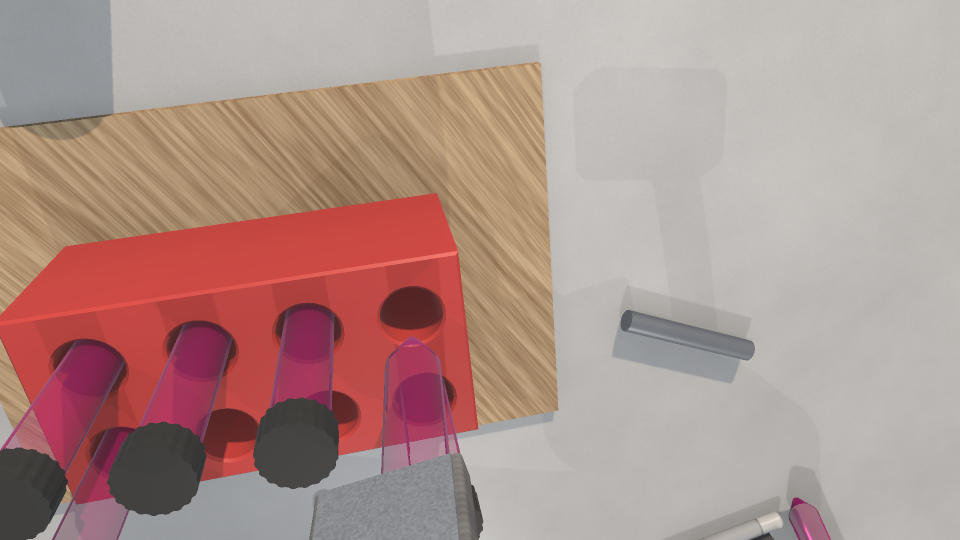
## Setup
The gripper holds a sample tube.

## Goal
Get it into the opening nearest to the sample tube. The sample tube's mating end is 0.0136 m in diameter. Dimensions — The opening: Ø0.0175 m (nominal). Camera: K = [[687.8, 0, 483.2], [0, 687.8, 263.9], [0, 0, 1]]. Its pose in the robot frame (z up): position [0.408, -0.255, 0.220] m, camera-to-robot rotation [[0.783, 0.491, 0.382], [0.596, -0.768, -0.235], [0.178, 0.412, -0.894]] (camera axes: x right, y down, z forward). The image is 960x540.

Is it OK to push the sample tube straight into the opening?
Not yet. Tilt the sample tube's tail end 4° right, pivoting on its leading end. Then guide it straight in.
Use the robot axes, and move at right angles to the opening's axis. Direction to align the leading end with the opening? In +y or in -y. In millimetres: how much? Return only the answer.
1.0 mm +y
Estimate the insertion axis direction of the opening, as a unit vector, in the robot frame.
[0.00, 0.00, -1.00]
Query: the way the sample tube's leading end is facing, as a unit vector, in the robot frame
[0.06, 0.04, -1.00]
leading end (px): (412, 342)
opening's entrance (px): (411, 316)
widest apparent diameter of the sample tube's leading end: 13 px
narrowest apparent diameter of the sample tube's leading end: 11 px
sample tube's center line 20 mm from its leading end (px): (413, 386)
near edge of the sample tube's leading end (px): (411, 336)
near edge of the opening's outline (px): (407, 289)
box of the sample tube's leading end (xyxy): [405, 336, 418, 347]
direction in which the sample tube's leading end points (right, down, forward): [-0.11, -0.42, 0.90]
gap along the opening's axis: 12.7 mm
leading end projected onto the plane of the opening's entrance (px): (408, 318)
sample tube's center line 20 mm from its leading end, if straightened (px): (419, 386)
